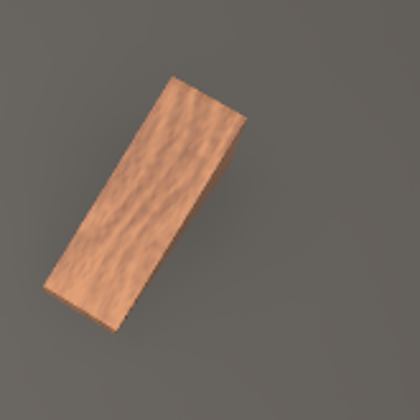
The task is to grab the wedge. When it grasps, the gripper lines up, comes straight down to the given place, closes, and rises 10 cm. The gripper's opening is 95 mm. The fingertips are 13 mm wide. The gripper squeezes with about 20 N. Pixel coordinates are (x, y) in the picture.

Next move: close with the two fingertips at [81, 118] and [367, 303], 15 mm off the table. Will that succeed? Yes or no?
Yes
